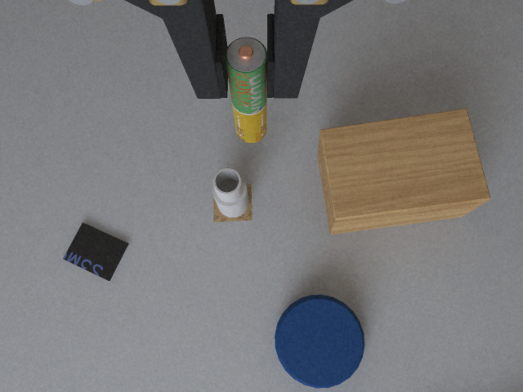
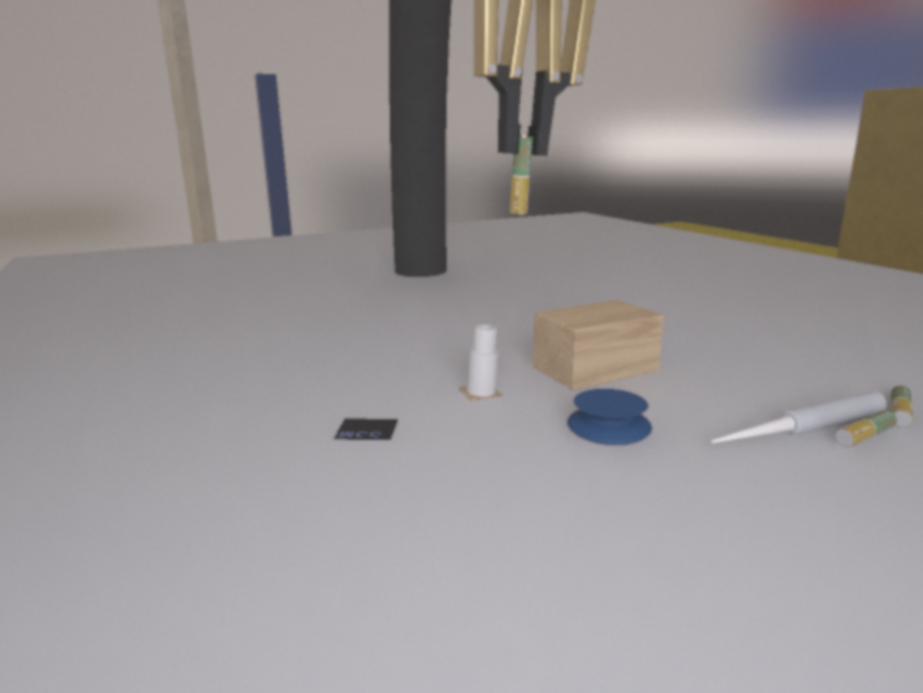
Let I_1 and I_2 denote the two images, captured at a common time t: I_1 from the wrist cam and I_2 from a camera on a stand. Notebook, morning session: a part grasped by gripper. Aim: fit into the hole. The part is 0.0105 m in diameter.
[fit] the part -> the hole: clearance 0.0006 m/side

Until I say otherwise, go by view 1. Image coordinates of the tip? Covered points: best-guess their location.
(251,129)
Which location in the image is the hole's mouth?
(227,180)
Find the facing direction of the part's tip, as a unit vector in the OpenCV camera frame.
[0.01, 0.28, 0.96]
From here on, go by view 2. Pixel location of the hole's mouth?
(485,327)
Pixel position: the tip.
(517,213)
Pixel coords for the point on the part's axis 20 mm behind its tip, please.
(520,179)
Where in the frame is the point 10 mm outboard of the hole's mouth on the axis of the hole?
(486,312)
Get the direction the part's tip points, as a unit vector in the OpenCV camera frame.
[-0.06, 0.96, 0.28]
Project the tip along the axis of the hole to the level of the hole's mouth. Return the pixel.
(508,328)
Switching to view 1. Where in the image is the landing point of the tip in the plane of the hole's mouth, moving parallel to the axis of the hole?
(255,188)
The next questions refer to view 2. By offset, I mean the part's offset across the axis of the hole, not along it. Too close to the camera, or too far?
Too far.
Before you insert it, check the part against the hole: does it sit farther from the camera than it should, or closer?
Farther
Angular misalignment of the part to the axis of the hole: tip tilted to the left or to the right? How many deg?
0°
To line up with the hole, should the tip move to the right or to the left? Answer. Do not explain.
left
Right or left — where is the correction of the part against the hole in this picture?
Left
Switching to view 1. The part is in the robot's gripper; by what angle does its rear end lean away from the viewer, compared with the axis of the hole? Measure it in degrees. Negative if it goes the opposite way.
+1
